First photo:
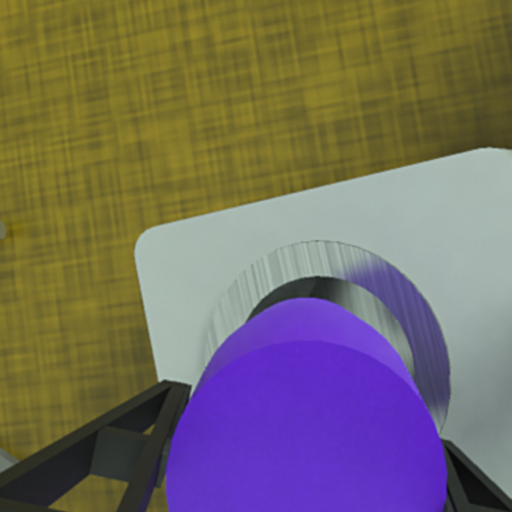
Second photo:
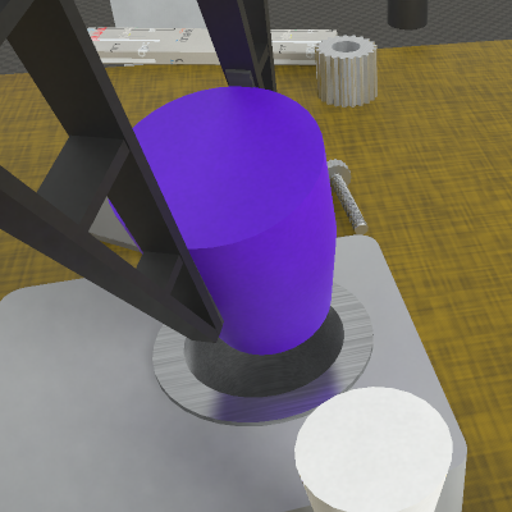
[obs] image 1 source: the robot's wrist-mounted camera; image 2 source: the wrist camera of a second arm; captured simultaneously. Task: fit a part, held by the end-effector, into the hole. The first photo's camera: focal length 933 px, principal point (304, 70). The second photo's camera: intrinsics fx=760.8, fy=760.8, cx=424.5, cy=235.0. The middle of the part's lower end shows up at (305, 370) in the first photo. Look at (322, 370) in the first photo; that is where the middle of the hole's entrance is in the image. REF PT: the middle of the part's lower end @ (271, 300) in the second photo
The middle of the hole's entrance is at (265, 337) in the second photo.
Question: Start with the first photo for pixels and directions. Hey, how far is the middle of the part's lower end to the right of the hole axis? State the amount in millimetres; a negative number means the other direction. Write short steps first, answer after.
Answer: Leading end at (305, 370), hole at (322, 370)
Gap along the axis ≈ 10.1 mm
Pushed straight in, it lands at (322, 358)
Its miss has a component of 0.3 px to the right
Scale that way ≈ 5.5 px/mm
Offset = 0.3 / 5.5 = 0.1 mm
=> 0.1
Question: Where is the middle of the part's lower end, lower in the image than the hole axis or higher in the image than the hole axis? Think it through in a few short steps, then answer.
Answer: Leading end at (305, 370), hole at (322, 370)
Gap along the axis ≈ 10.1 mm
Pushed straight in, it lands at (322, 358)
Its miss has a component of 12.4 px toward the top of the picture
Scale that way ≈ 5.85 px/mm
Offset = 12.4 / 5.85 = 2.1 mm
=> Higher
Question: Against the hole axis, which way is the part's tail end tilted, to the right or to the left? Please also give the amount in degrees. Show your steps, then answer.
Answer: Leading end at (305, 370)
30 mm back along its center line: (306, 443)
If it were straight, that would be at (240, 419)
The difference has a component of 62.5 px to the right
At about 7.11 px/mm, that's 62.5 / 7.11 = 8.8 mm
Its tail end leans asin(8.8 / 30) = 17° that way, so its leading end points to the left
=> 17 degrees right
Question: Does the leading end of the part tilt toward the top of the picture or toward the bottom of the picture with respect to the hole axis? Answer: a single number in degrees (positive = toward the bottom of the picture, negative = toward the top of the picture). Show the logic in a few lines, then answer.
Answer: Leading end at (305, 370)
30 mm back along its center line: (306, 443)
If it were straight, that would be at (240, 419)
The difference has a component of 21.4 px toward the bottom of the picture
At about 7.72 px/mm, that's 21.4 / 7.72 = 2.8 mm
Its tail end leans asin(2.8 / 30) = 5° that way, so its leading end points toward the top of the picture
=> -5
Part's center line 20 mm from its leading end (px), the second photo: (247, 241)
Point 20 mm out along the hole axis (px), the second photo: (255, 261)
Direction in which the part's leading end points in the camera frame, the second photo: [0.05, 0.60, 0.80]
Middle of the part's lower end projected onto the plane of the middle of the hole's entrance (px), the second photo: (275, 337)
